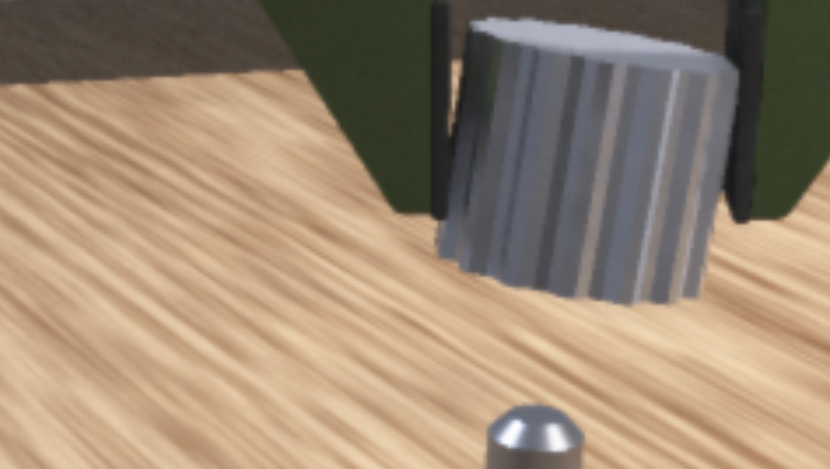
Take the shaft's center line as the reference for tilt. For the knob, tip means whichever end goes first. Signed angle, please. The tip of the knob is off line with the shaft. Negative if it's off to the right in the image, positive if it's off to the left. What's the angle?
4°
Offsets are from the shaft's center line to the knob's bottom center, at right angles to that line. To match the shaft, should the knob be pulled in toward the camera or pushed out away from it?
Pulled in
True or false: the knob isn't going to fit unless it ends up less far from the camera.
True
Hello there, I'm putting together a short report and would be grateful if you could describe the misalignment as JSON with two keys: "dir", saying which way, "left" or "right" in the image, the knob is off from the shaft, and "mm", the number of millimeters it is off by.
{"dir": "right", "mm": 1}
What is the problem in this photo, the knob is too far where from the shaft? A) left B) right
B
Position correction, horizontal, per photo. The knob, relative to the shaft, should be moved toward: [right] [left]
Left
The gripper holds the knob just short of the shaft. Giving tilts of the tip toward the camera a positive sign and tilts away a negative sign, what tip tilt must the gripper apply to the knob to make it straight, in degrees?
-4°
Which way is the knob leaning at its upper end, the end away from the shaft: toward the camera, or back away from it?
Back away from it
